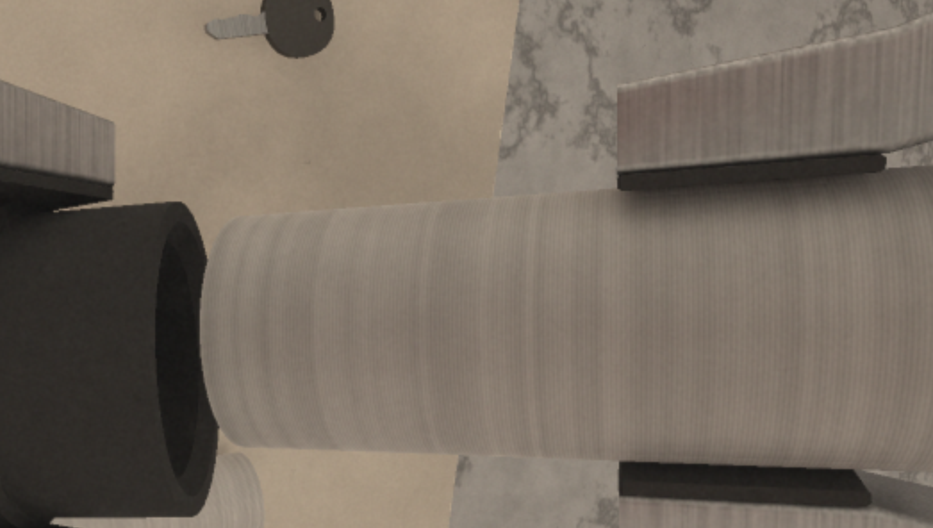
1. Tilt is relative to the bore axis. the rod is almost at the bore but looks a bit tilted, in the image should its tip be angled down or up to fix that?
its tip should be angled down.

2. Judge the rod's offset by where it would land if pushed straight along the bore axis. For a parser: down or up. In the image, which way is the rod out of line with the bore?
up

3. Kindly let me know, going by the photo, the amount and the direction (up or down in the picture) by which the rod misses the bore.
Up, 2.9 mm

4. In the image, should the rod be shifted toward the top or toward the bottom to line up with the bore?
Toward the bottom

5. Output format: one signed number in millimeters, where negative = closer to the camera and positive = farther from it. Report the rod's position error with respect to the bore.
3.0

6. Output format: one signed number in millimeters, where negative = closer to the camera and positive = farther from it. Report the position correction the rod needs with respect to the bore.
-3.0

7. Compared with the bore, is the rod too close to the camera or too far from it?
Too far

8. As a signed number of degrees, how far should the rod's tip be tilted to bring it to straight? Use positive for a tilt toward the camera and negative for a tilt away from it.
+12°

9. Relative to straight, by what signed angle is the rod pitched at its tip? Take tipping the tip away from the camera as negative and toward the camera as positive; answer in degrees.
-12°

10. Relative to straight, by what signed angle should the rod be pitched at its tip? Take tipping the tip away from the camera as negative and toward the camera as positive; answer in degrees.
+12°
